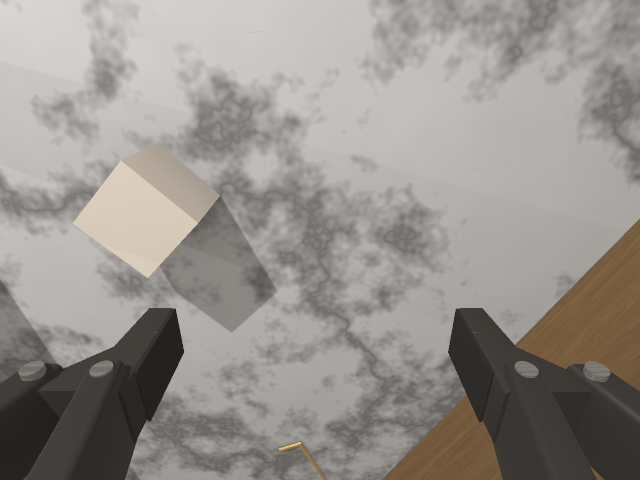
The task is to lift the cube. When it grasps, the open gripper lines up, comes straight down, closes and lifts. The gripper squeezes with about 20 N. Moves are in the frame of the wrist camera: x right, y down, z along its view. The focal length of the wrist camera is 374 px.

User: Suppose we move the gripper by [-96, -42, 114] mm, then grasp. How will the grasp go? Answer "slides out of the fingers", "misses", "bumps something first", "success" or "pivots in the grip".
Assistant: success

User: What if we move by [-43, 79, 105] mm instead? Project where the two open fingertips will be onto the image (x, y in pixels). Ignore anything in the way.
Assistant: [174, 423] and [312, 424]

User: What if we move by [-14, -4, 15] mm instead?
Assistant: [154, 306] and [392, 306]
